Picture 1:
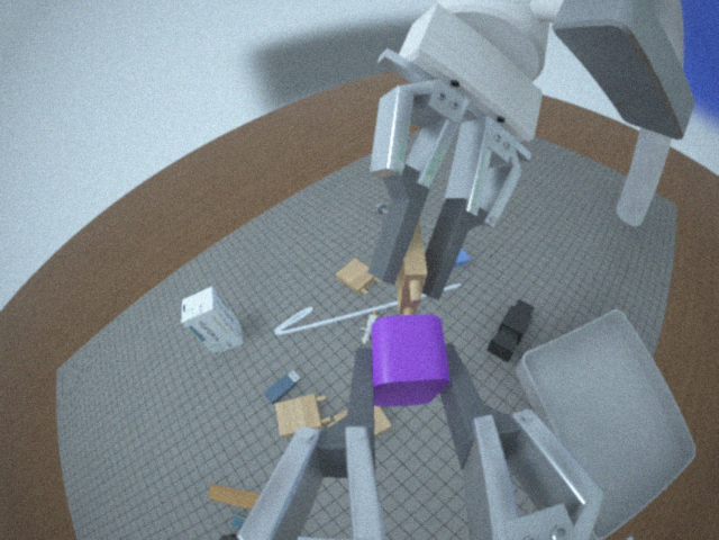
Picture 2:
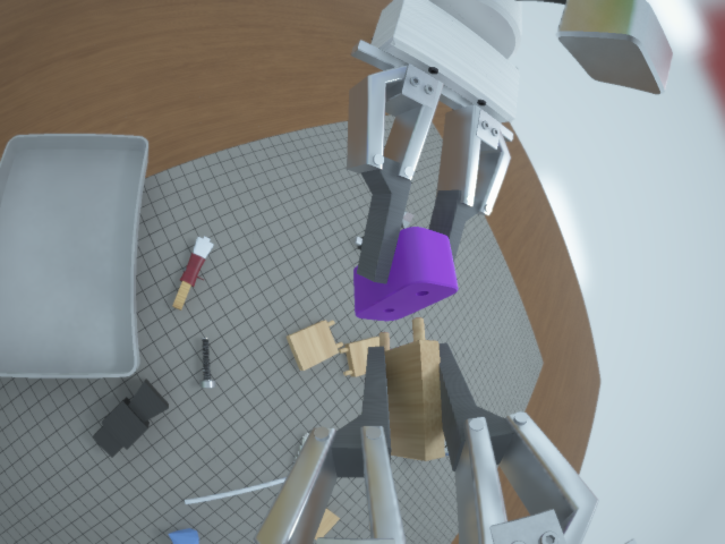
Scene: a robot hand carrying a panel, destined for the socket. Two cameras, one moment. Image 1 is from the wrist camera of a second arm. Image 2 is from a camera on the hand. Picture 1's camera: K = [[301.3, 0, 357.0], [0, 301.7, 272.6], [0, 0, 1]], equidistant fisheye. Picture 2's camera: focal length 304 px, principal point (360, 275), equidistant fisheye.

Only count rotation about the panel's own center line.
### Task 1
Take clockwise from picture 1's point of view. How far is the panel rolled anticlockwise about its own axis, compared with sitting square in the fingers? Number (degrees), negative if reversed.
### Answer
31
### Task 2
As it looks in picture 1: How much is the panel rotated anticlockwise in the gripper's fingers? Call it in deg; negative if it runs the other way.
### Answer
31
